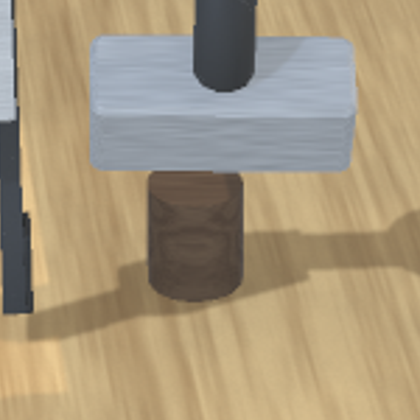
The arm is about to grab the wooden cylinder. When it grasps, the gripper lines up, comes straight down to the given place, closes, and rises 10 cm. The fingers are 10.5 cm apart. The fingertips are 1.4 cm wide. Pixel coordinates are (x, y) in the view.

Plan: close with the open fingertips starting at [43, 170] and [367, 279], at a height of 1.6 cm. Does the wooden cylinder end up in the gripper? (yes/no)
yes
